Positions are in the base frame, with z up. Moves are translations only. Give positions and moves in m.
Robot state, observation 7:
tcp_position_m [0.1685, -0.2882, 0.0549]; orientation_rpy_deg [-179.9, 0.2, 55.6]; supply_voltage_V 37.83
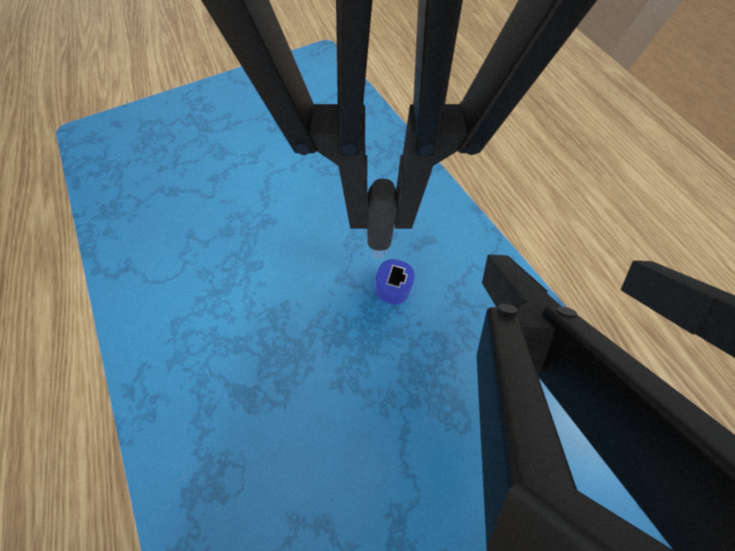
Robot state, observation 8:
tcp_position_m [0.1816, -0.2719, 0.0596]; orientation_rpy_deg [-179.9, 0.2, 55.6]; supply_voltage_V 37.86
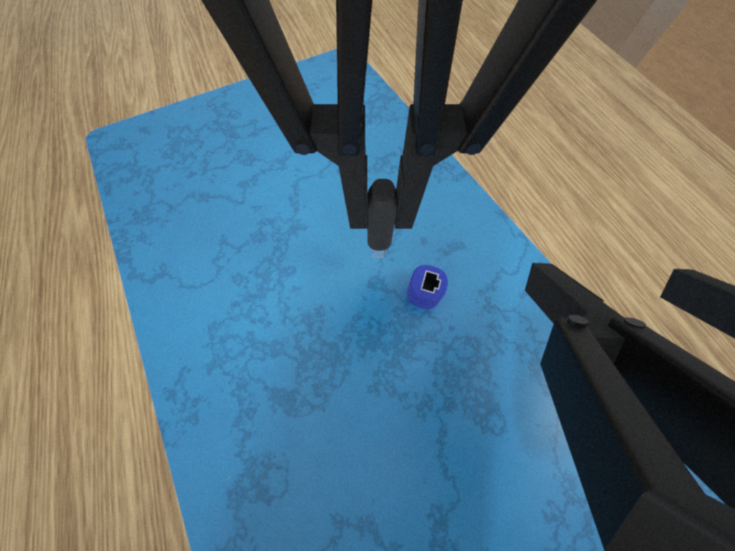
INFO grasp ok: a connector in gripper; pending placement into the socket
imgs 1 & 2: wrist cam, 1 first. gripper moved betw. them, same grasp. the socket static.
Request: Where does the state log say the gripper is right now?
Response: [0.1816, -0.2719, 0.0596]

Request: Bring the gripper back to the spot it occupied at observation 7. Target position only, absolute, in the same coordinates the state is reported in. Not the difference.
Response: [0.1685, -0.2882, 0.0549]

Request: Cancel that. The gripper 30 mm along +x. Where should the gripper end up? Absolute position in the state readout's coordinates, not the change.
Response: [0.2116, -0.2719, 0.0596]
